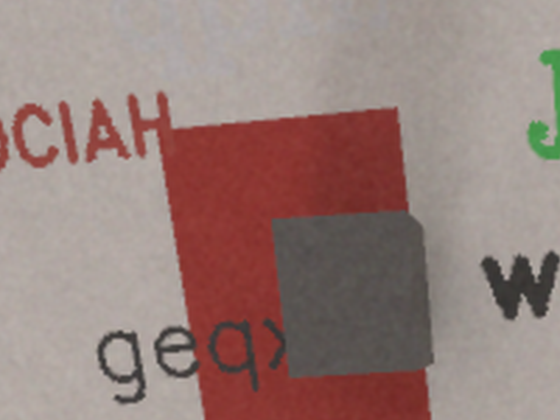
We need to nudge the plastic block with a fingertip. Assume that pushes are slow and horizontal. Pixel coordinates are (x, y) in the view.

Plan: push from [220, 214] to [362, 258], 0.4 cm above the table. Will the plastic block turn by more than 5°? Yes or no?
Yes
